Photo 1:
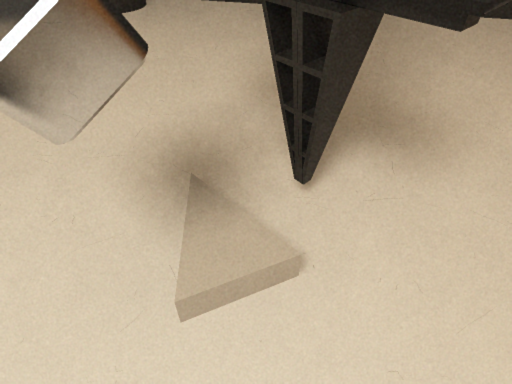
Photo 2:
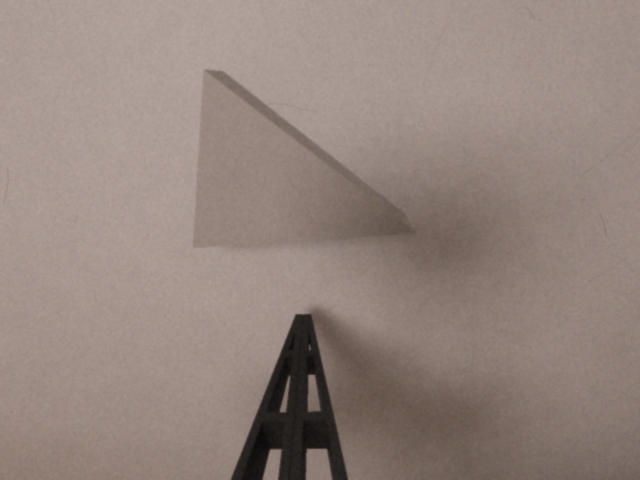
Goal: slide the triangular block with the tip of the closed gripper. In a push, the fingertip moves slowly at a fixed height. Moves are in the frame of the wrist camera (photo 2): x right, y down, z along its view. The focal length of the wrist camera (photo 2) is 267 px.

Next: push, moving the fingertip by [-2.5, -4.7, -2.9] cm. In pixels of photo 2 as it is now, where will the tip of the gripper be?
[230, 212]

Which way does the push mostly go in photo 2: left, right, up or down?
up

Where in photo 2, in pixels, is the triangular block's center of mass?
[279, 186]

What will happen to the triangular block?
It slides, and turns clockwise by about 20° (seen from above).

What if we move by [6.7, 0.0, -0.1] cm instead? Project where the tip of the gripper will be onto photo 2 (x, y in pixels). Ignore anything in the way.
[445, 319]

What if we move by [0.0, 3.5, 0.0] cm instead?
[303, 393]

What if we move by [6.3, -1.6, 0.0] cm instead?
[437, 284]

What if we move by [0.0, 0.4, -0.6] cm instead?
[302, 332]

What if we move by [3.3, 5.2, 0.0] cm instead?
[374, 429]
